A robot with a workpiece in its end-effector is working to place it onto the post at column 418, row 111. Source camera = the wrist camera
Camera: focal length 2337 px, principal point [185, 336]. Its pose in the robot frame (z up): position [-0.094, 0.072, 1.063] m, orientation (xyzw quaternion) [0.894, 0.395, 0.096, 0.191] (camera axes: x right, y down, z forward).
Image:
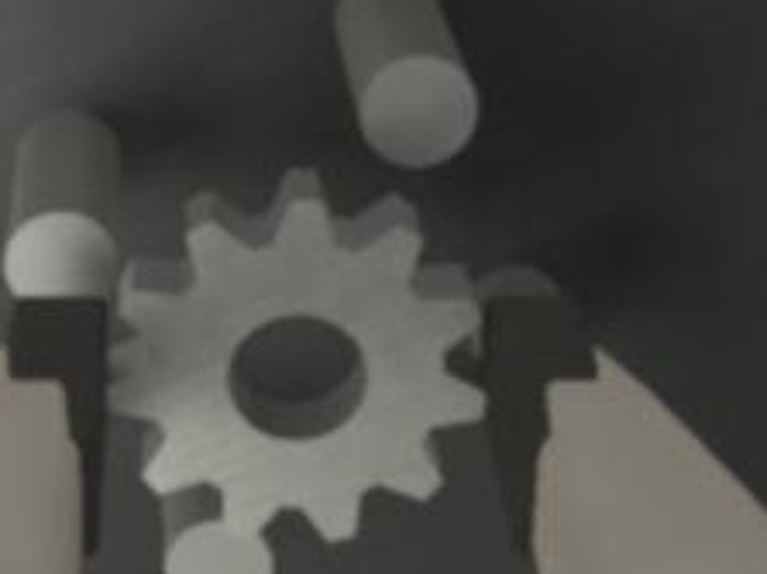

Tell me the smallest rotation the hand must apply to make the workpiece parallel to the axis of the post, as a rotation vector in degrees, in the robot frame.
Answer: [-1, 0, 0]
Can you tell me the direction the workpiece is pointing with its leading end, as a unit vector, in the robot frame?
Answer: [0.01, 0.02, -1.00]
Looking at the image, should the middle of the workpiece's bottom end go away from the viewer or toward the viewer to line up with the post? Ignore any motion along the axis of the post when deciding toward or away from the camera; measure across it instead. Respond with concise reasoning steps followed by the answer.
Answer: Leading end at [293, 342], post at [418, 111]
Gap along the axis ≈ 8.9 mm
Pushed straight on, it lands at [287, 300]
Its miss has a component of 153.6 px away from the viewer
Scale that way ≈ 10.43 px/mm
Offset = 153.6 / 10.43 = 14.7 mm
Answer: toward
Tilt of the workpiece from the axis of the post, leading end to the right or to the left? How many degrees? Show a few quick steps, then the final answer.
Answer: Leading end at [293, 342]
10 mm back along its center line: [298, 393]
If it were straight, that would be at [301, 392]
The difference has a component of 2.5 px to the left
At about 12.05 px/mm, that's 2.5 / 12.05 = 0.2 mm
Its back end leans asin(0.2 / 10) = 1° that way, so its leading end points to the right
Answer: right, 1°
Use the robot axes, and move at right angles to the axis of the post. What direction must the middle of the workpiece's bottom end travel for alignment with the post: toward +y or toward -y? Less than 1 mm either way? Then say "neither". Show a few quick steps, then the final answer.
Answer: Move to the right ≈ 15.1 mm, along [0.47, 0.88, 0.00]
Move away from the viewer ≈ -14.7 mm, along [0.88, -0.47, 0.00]
y: 15.1 × 0.88 + -14.7 × -0.47 = 20.2 mm
Answer: +y
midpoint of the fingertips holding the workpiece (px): [293, 350]
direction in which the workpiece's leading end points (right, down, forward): [0.00, -0.42, 0.91]
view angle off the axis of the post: 20°
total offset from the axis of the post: 21.1 mm
